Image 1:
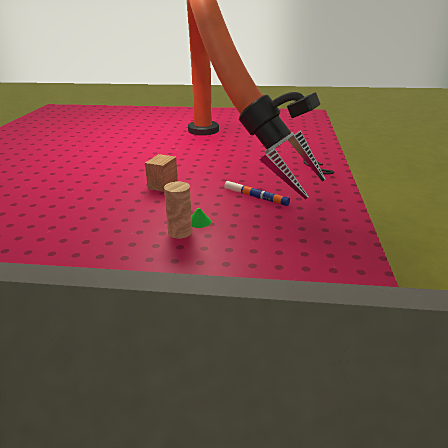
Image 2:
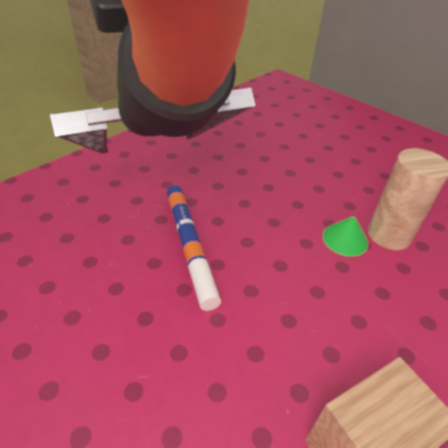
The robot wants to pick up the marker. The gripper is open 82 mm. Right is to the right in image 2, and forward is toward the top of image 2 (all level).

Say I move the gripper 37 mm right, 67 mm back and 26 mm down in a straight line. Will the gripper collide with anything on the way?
No
